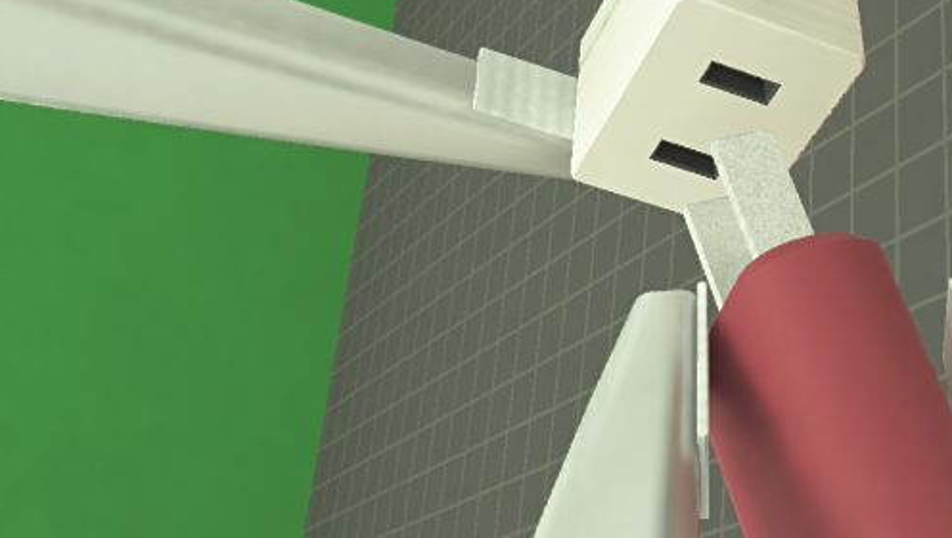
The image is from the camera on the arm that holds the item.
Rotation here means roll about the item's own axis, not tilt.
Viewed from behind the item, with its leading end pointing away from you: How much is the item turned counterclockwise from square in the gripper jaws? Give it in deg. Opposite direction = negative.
-14.2
